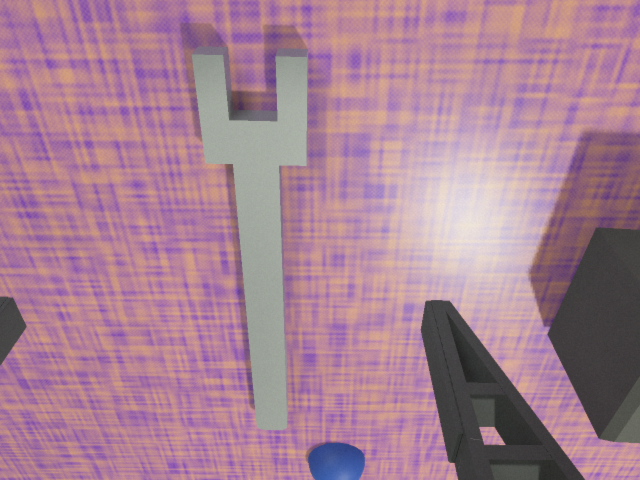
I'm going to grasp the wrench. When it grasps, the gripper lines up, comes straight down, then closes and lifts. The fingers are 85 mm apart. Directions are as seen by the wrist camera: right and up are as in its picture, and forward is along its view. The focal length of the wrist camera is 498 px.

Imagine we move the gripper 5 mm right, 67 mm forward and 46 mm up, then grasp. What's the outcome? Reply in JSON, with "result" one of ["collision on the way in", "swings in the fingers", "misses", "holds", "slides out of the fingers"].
{"result": "holds"}

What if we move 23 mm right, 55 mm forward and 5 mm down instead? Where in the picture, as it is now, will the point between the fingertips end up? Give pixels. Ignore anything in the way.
(327, 305)

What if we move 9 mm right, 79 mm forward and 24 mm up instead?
(288, 216)

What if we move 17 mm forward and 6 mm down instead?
(234, 329)

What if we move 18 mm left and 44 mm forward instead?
(190, 291)

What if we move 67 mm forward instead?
(259, 284)

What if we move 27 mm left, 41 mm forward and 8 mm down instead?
(156, 321)

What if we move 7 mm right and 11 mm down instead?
(252, 365)
